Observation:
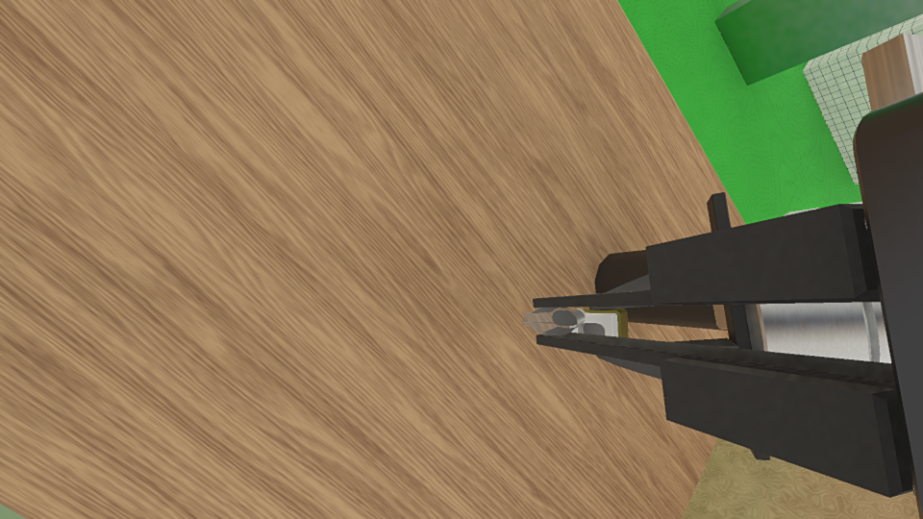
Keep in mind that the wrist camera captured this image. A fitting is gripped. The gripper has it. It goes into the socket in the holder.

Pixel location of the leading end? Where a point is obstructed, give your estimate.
[574, 315]
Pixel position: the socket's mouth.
[590, 331]
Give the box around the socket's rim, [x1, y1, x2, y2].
[577, 322, 604, 339]
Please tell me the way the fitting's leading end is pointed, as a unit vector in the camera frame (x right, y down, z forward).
[0.51, 0.05, 0.86]
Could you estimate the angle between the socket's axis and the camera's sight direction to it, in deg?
15°
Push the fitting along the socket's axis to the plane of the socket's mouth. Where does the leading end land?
[583, 313]
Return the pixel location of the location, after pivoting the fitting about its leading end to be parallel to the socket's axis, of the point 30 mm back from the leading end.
[554, 320]
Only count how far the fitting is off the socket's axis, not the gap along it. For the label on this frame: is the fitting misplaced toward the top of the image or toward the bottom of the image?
Top
